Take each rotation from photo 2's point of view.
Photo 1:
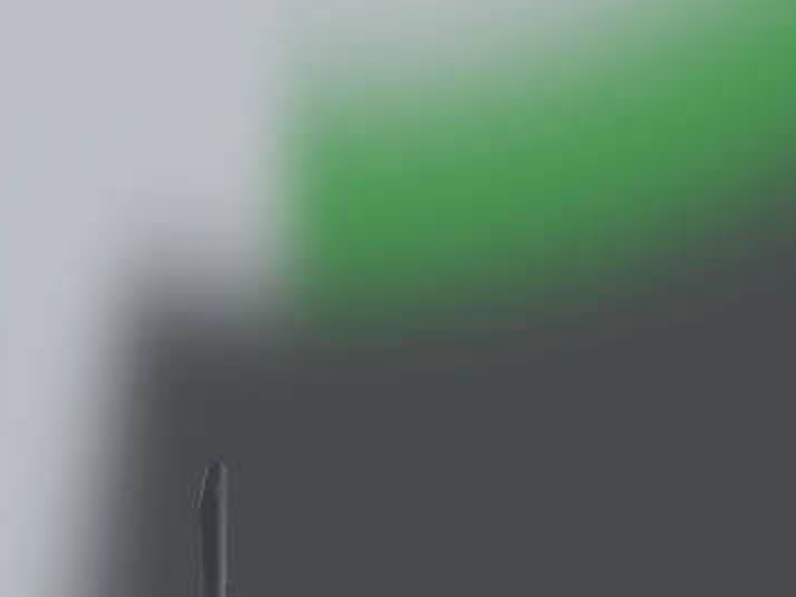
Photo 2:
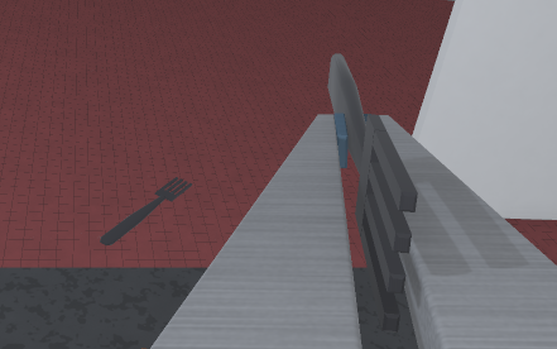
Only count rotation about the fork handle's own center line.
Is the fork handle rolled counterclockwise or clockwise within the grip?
Clockwise
